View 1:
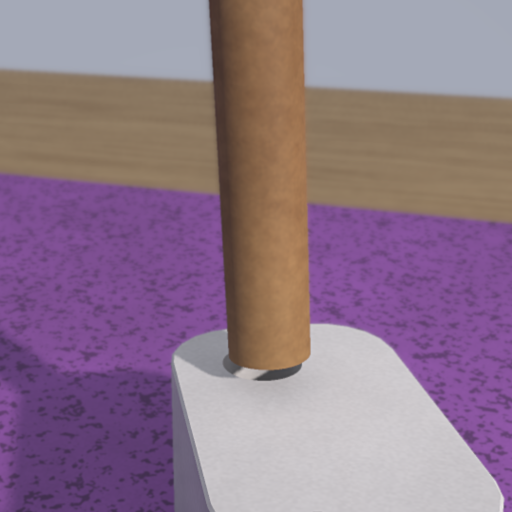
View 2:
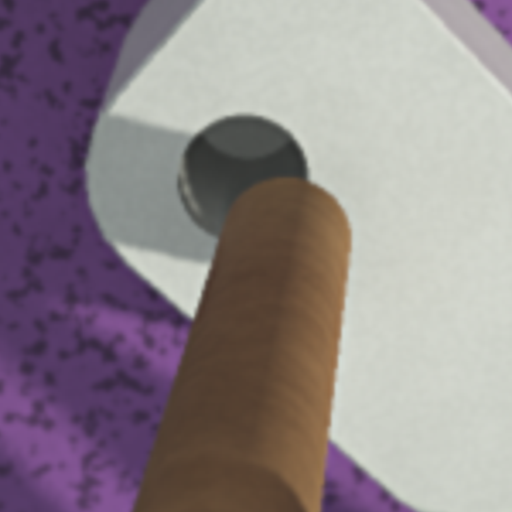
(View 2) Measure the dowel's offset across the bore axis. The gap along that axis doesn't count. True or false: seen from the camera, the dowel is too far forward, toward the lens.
False

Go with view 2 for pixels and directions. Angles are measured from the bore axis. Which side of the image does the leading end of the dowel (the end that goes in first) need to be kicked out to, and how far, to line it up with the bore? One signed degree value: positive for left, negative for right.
5°

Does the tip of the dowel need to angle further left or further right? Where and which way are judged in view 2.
Further left

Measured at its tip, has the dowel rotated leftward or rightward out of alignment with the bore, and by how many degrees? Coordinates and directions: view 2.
Rightward, 5°

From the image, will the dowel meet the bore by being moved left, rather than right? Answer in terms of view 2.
Yes

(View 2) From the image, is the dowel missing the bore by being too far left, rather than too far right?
No

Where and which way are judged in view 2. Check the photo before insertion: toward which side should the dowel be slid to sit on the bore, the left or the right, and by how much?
The left, 4.4 mm
